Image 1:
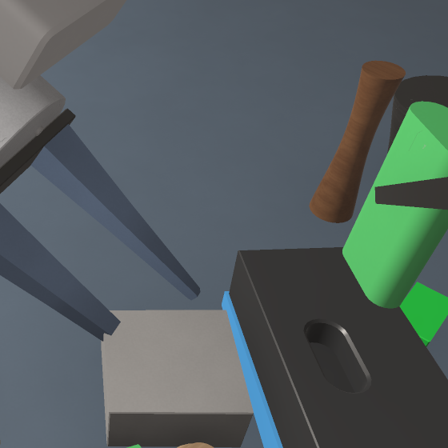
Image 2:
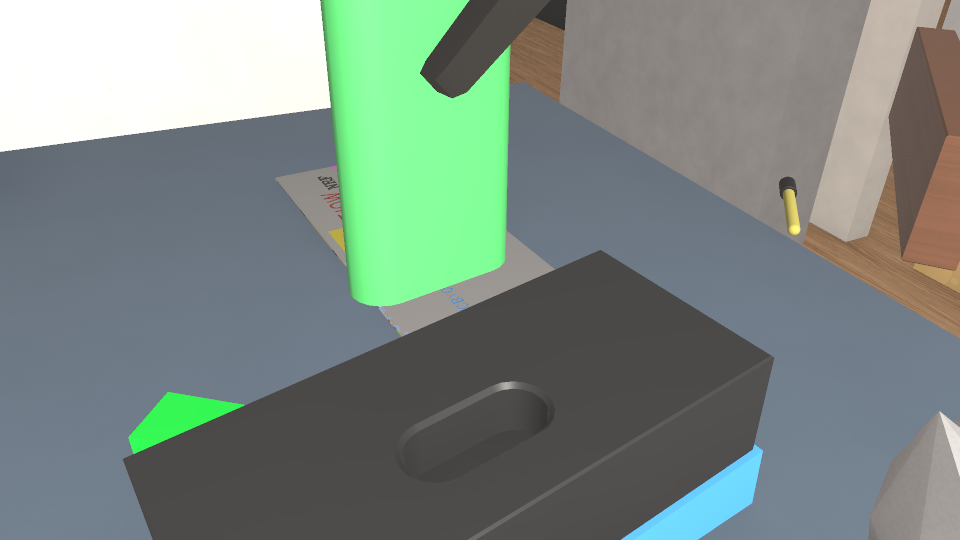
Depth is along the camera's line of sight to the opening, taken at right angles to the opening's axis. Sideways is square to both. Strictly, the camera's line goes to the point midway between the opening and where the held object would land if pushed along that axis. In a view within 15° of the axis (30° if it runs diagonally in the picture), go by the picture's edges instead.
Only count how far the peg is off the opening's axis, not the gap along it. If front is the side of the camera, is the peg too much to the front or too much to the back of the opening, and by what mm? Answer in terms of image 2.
Too much to the back, 1.3 mm.

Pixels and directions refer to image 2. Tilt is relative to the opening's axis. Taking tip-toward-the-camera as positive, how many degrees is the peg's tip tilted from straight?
4 degrees

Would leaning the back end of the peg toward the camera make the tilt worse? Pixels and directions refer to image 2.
No

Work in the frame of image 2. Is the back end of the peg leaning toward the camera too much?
No

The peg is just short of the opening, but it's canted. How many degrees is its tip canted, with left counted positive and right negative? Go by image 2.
+3°

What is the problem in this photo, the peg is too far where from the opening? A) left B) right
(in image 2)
A

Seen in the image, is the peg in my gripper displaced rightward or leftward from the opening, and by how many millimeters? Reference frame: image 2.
Leftward, 5.9 mm

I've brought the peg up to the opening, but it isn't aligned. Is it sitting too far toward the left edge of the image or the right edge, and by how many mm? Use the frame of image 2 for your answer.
The left edge, 5.9 mm
